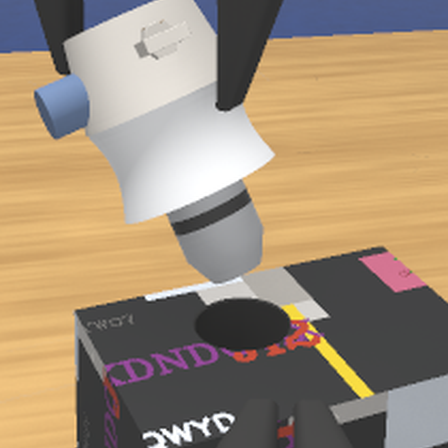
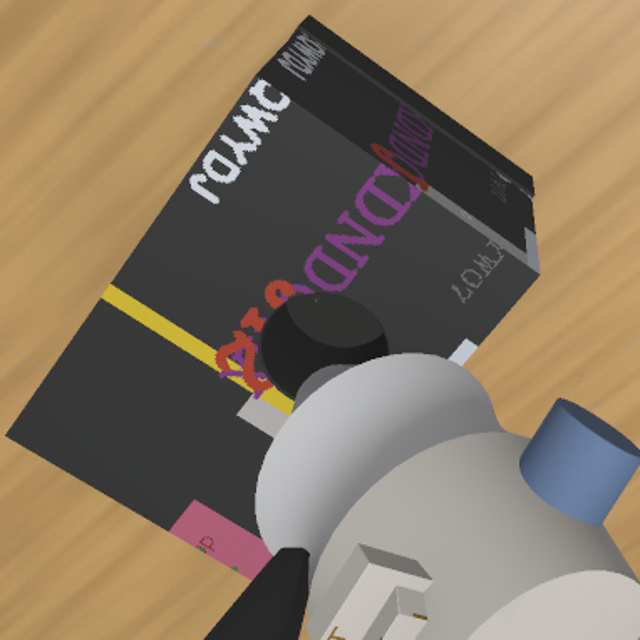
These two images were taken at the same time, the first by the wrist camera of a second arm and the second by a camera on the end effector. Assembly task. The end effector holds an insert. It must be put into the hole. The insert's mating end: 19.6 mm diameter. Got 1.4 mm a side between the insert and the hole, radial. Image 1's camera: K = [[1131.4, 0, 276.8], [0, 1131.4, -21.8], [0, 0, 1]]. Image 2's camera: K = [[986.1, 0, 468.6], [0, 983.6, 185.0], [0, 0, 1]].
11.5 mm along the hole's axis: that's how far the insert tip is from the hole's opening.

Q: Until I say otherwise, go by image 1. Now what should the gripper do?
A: Tilt the insert's back end 24.8° to the right and 16.1° toward the viewer, pivoting on its tip. Move the insert 1.4 mm to the right and 3.2 mm toward the viewer. Then slide it straight in.
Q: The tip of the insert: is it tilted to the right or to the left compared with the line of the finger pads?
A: Right
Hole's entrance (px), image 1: (242,323)
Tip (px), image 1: (237,271)
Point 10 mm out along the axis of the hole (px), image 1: (243,284)
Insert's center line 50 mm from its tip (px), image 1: (152,76)
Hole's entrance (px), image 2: (324,352)
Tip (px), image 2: (330,398)
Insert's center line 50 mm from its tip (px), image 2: (476,599)
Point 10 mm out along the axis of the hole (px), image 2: (314,382)
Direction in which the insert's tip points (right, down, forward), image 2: [-0.47, -0.32, 0.82]
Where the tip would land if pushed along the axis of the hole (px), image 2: (340,363)
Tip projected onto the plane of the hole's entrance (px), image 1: (236,315)
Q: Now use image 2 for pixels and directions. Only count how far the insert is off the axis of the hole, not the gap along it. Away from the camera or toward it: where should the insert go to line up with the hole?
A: Toward it
